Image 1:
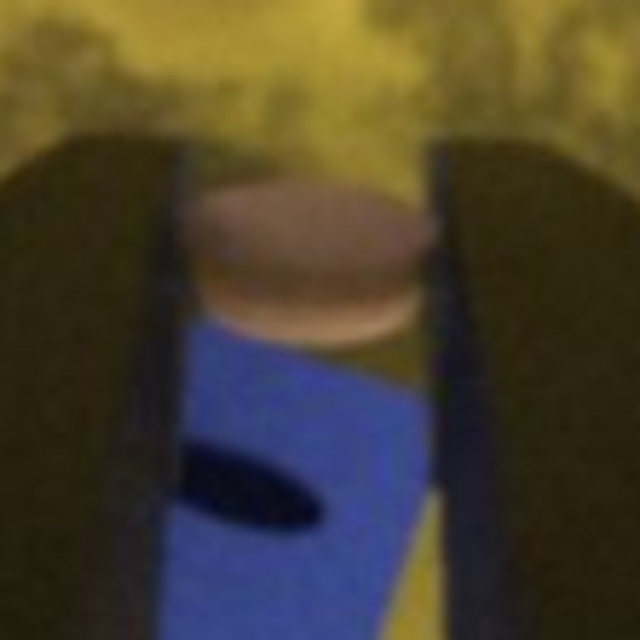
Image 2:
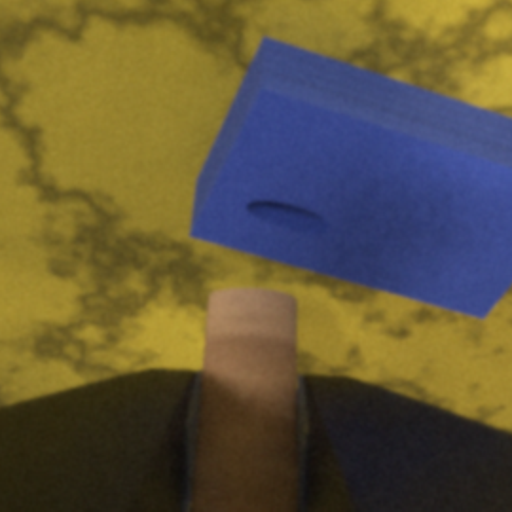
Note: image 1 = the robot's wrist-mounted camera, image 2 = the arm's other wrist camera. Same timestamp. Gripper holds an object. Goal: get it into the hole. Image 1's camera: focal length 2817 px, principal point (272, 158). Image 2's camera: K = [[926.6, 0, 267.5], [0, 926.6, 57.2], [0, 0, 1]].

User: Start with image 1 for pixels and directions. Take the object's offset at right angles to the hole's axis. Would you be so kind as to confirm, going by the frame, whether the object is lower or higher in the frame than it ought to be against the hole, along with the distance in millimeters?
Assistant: Higher, 10.4 mm
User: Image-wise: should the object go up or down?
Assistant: Down
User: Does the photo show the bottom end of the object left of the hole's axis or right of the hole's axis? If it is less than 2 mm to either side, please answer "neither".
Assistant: right
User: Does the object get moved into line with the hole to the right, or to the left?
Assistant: left
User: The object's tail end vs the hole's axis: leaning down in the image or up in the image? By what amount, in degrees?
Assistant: 0.4° down
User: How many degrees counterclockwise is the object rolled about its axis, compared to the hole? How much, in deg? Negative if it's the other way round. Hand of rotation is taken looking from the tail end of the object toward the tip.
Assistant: +19.0
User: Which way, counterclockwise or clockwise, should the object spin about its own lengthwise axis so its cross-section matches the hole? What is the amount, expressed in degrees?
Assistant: 19.0° clockwise
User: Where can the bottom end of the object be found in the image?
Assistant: (307, 306)
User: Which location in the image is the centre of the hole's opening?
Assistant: (227, 483)
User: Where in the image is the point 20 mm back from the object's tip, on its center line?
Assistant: (307, 264)
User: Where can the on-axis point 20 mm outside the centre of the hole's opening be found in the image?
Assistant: (218, 462)
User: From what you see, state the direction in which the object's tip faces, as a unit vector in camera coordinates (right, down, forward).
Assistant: [0.01, 0.17, 0.99]
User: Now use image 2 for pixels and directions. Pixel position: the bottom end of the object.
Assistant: (252, 298)
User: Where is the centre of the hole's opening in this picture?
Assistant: (289, 217)
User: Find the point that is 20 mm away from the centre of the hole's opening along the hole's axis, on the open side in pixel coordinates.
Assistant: (289, 331)
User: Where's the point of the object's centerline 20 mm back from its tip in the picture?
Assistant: (247, 421)
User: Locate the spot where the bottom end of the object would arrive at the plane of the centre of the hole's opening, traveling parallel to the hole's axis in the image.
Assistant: (254, 265)
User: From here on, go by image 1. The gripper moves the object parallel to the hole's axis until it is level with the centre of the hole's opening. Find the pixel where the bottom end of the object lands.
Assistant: (307, 317)
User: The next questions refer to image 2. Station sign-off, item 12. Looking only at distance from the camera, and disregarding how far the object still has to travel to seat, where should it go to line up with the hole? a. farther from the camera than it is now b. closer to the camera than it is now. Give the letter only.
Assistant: b
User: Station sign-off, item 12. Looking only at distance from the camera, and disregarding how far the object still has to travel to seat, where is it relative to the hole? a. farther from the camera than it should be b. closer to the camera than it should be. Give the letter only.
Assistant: a
